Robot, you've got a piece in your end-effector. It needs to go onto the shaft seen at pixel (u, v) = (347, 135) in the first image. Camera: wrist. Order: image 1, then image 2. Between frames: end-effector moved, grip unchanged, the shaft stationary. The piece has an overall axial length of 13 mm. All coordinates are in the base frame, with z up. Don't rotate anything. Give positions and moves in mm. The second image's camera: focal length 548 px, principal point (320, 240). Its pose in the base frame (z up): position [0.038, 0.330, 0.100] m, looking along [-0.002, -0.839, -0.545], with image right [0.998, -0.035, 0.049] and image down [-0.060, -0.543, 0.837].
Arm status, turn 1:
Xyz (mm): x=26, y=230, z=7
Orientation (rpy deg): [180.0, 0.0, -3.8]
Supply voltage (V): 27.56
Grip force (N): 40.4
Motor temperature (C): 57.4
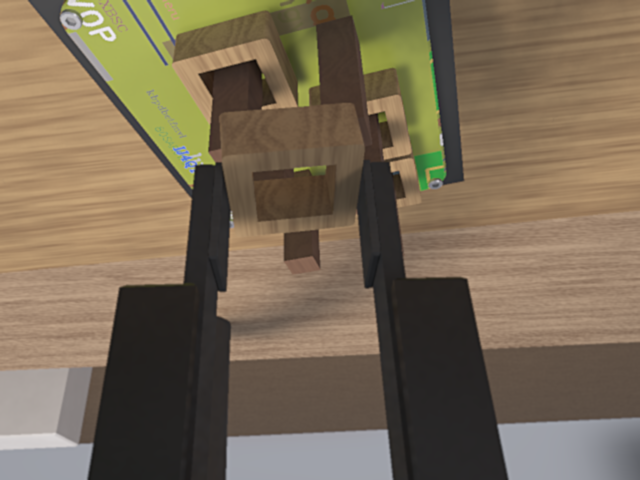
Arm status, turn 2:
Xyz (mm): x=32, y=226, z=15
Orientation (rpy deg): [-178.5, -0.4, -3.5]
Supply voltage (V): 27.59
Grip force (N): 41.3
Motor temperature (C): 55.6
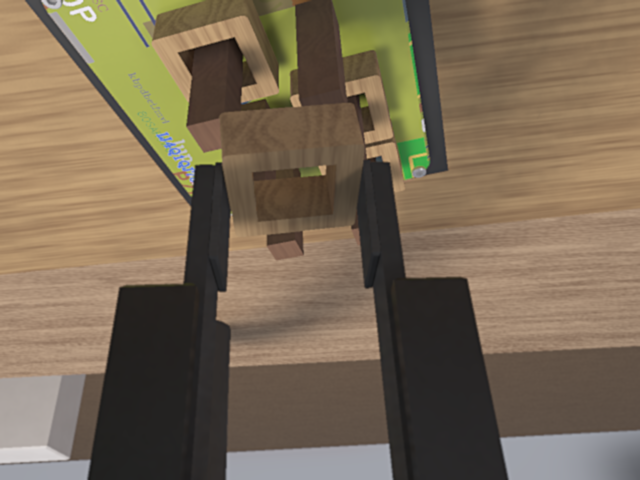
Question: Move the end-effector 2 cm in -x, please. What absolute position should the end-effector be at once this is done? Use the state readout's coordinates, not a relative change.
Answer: x=12, y=226, z=15
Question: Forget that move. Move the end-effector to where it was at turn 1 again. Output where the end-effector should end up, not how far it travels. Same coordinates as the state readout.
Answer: x=26, y=230, z=7
